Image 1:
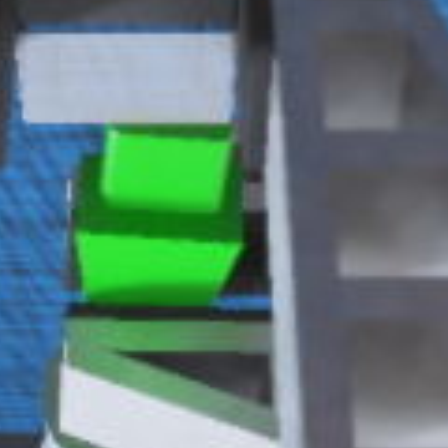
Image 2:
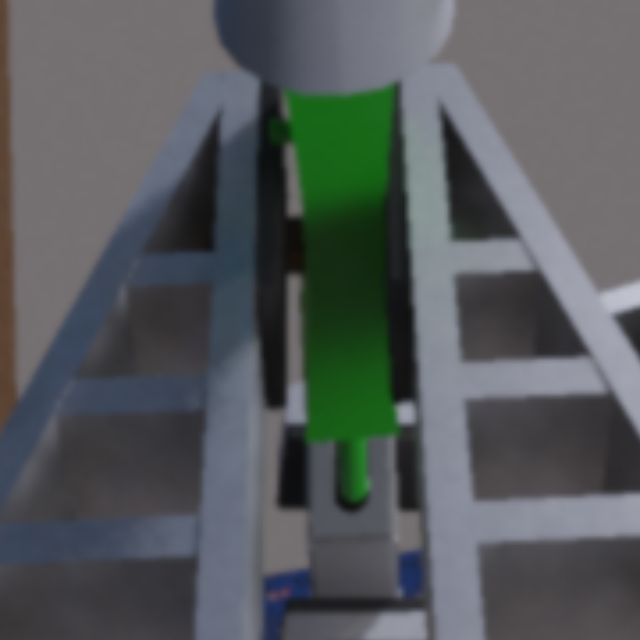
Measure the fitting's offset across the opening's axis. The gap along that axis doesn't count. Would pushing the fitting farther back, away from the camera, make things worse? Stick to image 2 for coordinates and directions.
No
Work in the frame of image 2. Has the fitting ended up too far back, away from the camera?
No
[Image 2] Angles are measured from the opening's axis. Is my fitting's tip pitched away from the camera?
No.
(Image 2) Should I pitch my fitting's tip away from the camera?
Yes.
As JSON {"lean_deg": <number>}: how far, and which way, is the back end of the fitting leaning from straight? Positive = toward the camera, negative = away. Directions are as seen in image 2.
{"lean_deg": -4}
